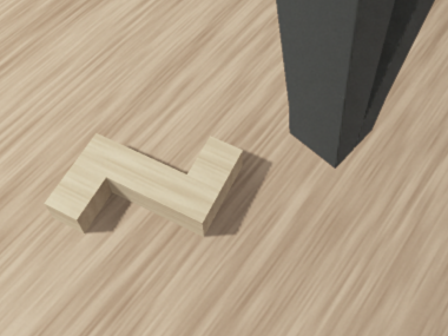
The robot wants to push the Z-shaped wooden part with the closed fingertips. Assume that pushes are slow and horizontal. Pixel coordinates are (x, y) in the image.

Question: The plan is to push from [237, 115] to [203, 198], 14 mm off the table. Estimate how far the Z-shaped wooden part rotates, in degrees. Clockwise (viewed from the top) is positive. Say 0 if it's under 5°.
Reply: 34
